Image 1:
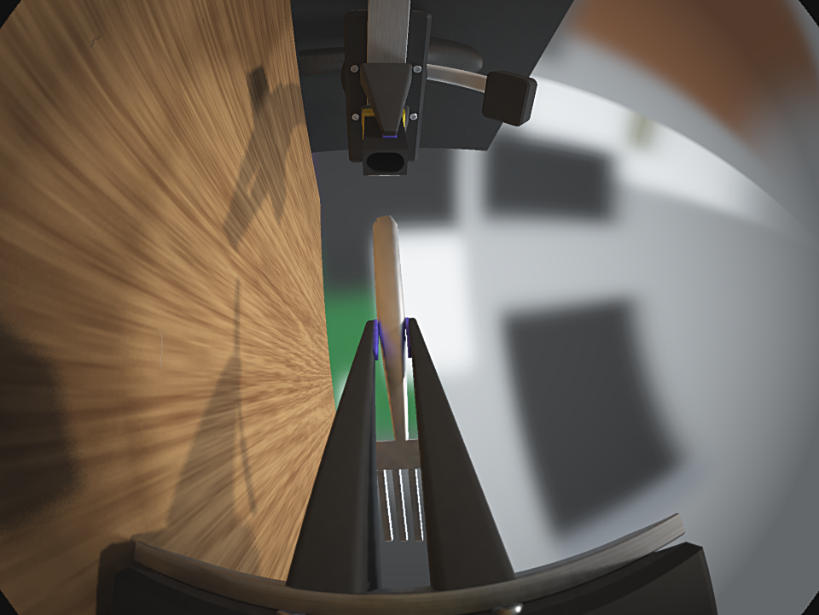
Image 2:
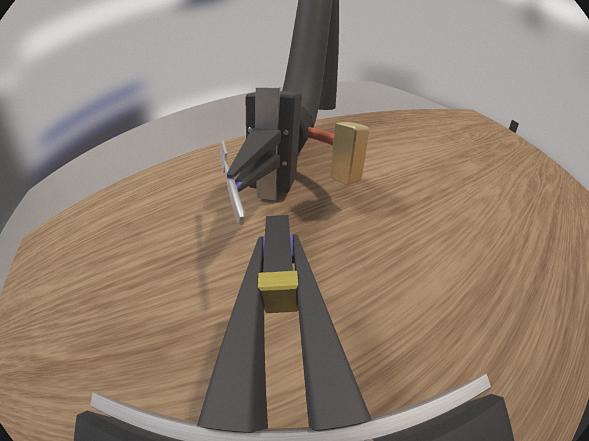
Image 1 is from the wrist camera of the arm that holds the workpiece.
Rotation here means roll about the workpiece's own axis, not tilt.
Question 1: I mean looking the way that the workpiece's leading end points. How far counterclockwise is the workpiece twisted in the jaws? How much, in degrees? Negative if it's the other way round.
10
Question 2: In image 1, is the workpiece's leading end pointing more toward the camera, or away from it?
Away
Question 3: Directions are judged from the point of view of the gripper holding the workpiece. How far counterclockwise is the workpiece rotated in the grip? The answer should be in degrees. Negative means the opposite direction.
10
